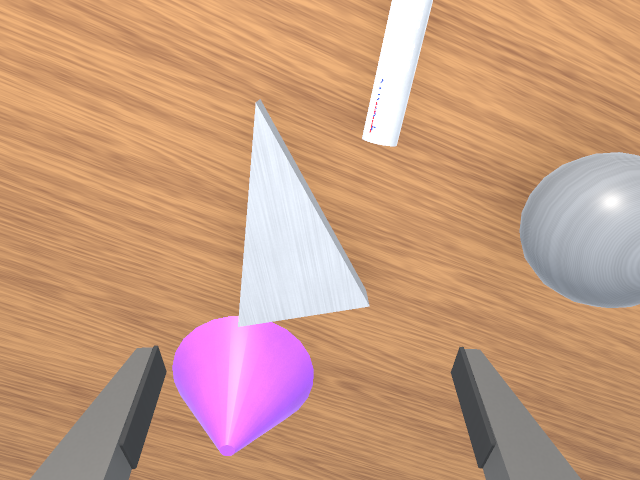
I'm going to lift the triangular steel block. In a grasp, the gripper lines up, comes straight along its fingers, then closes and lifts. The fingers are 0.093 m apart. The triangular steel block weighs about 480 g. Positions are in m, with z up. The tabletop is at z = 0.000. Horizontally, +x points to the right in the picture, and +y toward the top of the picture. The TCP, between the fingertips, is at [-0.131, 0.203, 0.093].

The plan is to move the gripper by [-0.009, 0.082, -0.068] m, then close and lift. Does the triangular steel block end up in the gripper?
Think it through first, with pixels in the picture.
Open fingertips: [166, 74] and [405, 78]
Their height above the table: 0.025 m
Way in: clear.
Between the pads: nothing. They close 0.023 m to the side of it.
Answer: No.

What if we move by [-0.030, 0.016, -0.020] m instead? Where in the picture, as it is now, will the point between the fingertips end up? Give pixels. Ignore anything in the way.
[222, 283]

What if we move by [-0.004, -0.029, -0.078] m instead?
[304, 306]

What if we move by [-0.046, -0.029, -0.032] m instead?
[197, 366]

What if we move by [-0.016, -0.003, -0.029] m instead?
[268, 316]

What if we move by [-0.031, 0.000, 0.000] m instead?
[211, 359]

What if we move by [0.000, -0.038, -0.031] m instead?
[311, 383]
